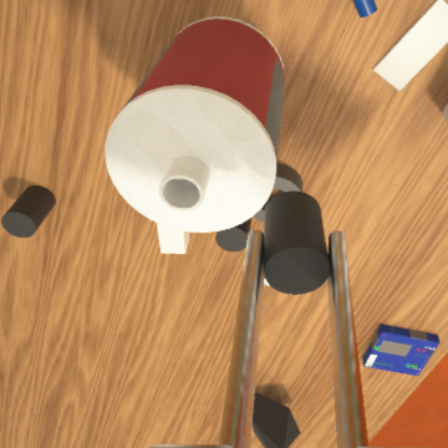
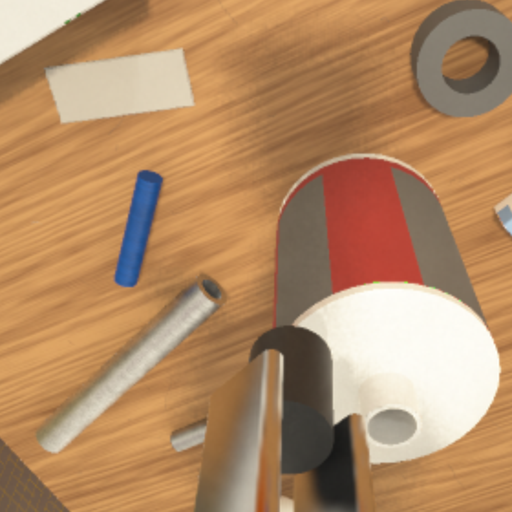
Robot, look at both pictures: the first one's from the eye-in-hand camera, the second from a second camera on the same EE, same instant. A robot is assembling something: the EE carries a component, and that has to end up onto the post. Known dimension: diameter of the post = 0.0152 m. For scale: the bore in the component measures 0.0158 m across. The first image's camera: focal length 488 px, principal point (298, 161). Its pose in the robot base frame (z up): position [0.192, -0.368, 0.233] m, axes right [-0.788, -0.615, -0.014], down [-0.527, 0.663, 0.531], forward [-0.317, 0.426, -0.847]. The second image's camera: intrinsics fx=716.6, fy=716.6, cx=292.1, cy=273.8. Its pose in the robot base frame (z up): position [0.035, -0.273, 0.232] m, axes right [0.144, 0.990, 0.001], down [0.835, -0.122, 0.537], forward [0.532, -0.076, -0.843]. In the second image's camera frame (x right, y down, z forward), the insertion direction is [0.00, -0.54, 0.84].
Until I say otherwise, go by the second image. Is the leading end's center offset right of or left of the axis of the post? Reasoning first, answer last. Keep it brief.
Leading end at (290, 359), post at (392, 427)
Gap along the axis ≈ 7.1 mm
Pushed straight on, it lands at (290, 340)
Its miss has a component of 92.7 px left
Scale that way ≈ 4.17 px/mm
Offset = 92.7 / 4.17 = 22.2 mm
=> Left
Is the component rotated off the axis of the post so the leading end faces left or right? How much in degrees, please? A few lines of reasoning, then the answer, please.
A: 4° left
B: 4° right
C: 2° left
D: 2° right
Leading end at (290, 359)
20 mm back along its center line: (286, 419)
If it were straight, that would be at (290, 424)
The difference has a component of 3.4 px left
At about 5.04 px/mm, that's 3.4 / 5.04 = 0.7 mm
Its back end leans asin(0.7 / 20) = 2° that way, so its leading end points right
=> D
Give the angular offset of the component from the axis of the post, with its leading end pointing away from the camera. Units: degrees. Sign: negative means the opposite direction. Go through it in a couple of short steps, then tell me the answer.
Leading end at (290, 359)
20 mm back along its center line: (286, 419)
If it were straight, that would be at (290, 424)
The difference has a component of 5.0 px towards the camera
At about 3.72 px/mm, that's 5.0 / 3.72 = 1.3 mm
Its back end leans asin(1.3 / 20) = 4° that way, so its leading end points away from the camera
=> +4
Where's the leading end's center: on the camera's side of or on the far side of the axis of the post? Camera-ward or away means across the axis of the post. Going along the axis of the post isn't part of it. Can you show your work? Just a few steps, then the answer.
The second image: leading end at (290, 359), post at (392, 427)
The first image: leading end at (292, 213), post at (181, 193)
Let g be the gap along the axis, d the offset away from the second image's camera, and s the offset to the right in the second image
s ≈ -22.2 mm
In the second image it looks -17.5 mm out along the axis: 0.71 g + 0.7 d + 0.06 s = -17.5
In the first image it looks 35.2 mm across the axis (right is positive): -0.96 d - 0.29 s = 35.2
Solving: g = 6.8 mm, d = -30.0 mm
=> Camera's side
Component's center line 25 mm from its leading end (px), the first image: (296, 270)
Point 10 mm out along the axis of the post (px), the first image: (174, 212)
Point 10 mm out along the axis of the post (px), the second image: (397, 457)
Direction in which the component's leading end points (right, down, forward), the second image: [0.04, -0.48, 0.87]
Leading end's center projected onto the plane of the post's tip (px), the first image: (293, 200)
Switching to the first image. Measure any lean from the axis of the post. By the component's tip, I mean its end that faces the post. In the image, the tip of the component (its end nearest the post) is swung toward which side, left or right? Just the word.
left
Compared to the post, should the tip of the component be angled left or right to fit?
Right.
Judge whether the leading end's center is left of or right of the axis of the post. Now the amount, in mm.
Right, 36.9 mm
